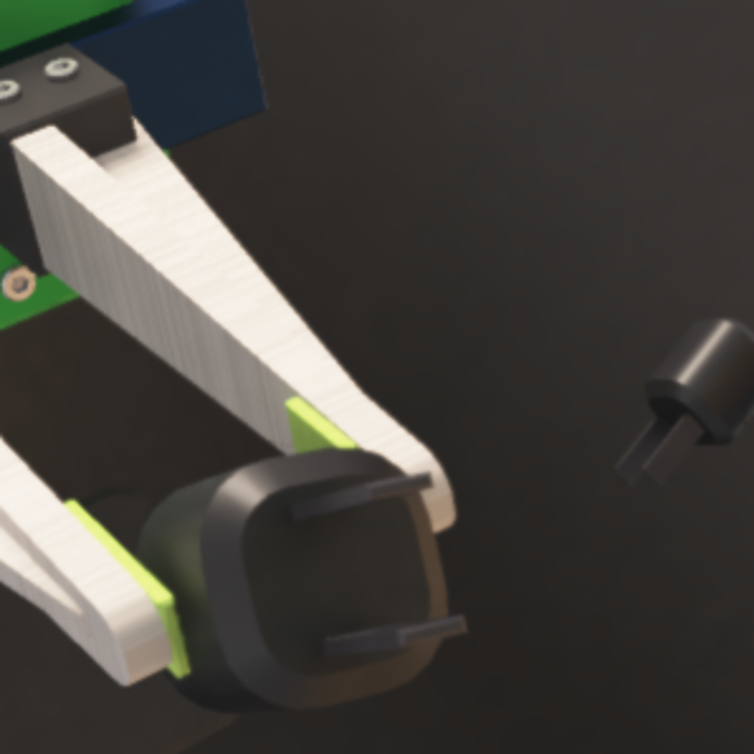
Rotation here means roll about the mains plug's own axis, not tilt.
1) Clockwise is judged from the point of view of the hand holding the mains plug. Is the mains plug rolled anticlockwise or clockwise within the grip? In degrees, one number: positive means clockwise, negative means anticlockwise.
-13
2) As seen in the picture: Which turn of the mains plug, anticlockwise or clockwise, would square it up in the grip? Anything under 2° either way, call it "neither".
anticlockwise
